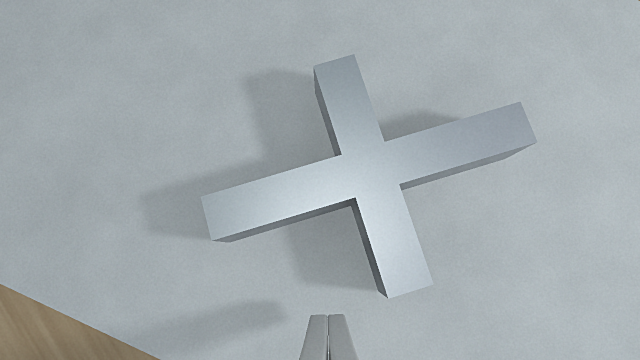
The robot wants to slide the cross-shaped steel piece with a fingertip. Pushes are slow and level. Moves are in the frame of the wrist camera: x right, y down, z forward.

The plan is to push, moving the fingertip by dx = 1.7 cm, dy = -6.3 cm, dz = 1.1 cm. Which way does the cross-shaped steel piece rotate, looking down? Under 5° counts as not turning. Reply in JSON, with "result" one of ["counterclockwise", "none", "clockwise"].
{"result": "none"}

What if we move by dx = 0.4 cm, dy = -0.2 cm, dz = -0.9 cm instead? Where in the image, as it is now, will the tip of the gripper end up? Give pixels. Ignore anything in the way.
(338, 327)

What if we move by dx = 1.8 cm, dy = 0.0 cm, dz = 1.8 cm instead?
(366, 309)
